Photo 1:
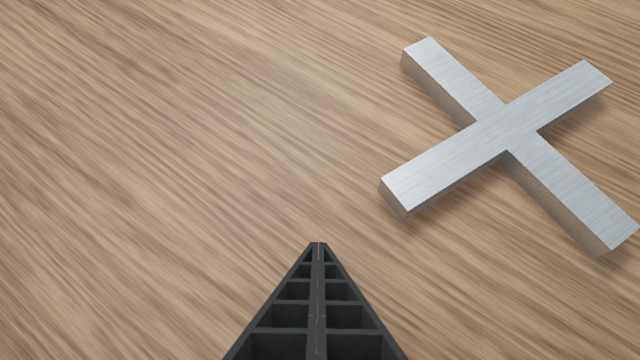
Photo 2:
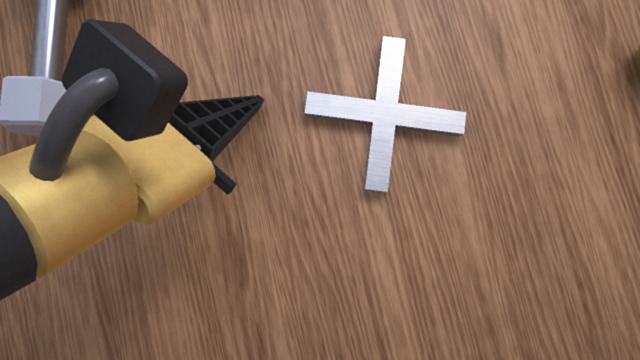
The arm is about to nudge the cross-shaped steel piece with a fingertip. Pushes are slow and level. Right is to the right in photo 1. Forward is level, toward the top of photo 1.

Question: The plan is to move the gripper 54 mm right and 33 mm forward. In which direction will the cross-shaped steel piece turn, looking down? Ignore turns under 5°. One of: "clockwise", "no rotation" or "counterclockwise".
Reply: no rotation
